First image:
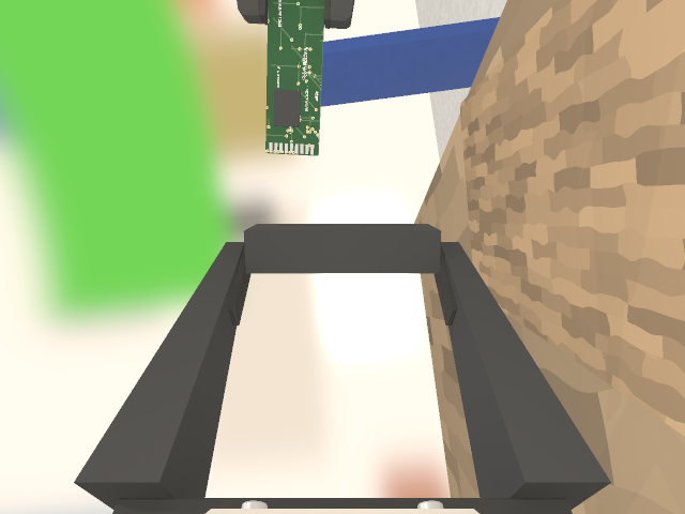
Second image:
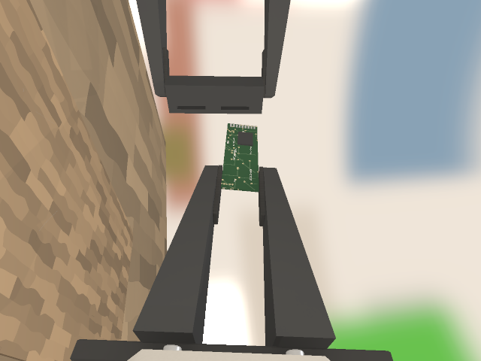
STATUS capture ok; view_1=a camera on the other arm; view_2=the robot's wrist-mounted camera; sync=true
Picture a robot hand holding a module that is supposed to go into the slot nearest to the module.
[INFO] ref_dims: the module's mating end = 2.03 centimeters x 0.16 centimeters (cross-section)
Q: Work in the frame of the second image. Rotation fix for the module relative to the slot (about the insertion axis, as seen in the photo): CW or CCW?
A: CCW
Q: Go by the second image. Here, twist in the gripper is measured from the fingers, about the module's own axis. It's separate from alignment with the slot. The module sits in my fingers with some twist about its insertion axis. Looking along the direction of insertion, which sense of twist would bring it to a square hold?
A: Counterclockwise
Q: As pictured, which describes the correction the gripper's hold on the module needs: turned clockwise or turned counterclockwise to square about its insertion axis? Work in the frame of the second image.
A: It needs to be turned counterclockwise.
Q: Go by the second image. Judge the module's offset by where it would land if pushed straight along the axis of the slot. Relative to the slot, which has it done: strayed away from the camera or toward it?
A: toward
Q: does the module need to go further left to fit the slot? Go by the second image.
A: yes
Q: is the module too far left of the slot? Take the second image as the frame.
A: no
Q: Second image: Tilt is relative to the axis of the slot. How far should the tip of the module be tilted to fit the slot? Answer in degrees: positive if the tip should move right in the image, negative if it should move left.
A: -3°
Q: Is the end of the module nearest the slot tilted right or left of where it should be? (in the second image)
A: right
